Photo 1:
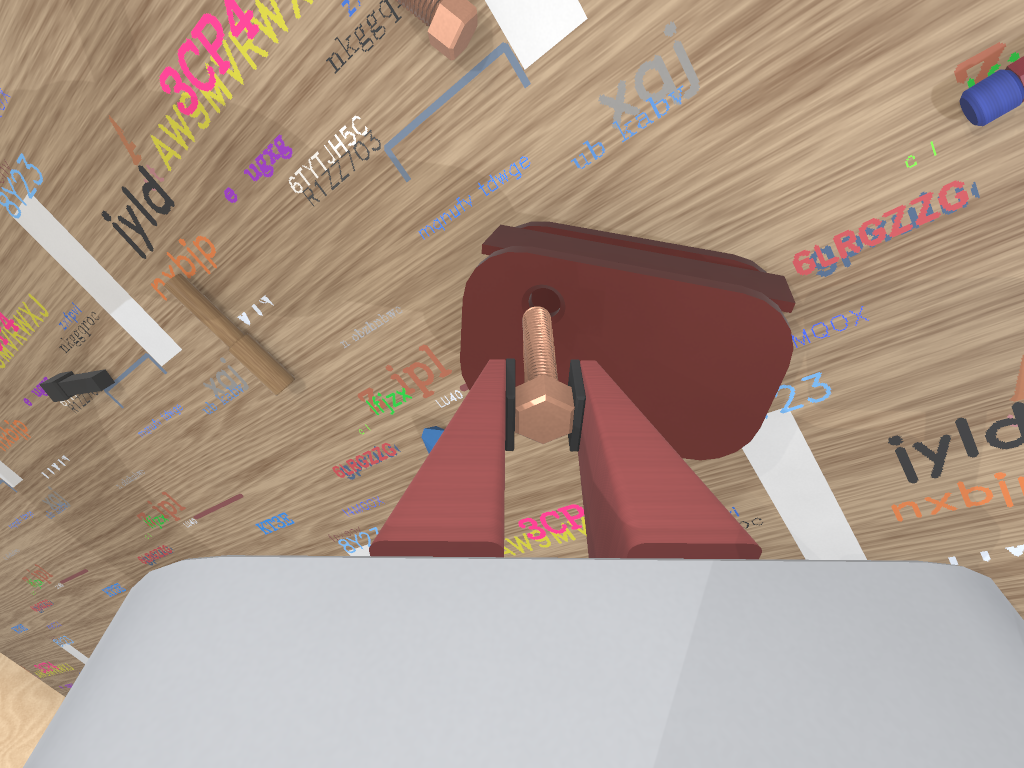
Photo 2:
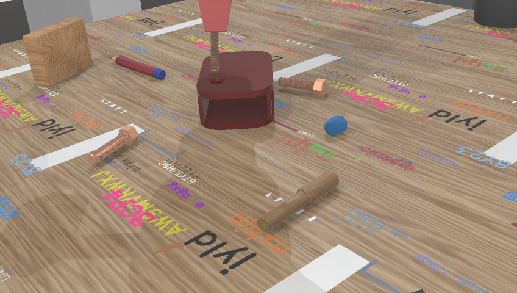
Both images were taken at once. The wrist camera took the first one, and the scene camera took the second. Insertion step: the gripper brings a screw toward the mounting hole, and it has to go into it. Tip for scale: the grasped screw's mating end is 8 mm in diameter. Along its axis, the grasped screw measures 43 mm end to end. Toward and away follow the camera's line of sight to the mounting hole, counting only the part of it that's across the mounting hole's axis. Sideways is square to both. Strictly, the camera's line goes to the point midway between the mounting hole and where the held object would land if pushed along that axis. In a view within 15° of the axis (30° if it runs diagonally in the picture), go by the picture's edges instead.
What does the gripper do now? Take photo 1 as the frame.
Swing the screw's rear end 16° left, pivoting on its tip. Then guide it straight in.
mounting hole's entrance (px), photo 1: (543, 305)
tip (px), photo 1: (536, 318)
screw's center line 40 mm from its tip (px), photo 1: (543, 413)
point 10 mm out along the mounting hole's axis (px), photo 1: (535, 320)
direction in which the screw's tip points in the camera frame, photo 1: [0.00, -0.62, 0.79]
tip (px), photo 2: (214, 70)
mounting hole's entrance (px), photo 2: (216, 81)
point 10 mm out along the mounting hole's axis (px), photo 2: (215, 68)
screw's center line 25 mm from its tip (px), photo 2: (214, 36)
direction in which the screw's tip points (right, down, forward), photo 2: [0.00, 0.98, 0.21]
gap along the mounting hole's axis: 9 mm
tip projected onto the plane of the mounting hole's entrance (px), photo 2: (216, 81)
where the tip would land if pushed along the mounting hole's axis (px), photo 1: (543, 304)
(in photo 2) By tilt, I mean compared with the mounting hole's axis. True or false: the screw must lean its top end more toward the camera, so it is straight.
True
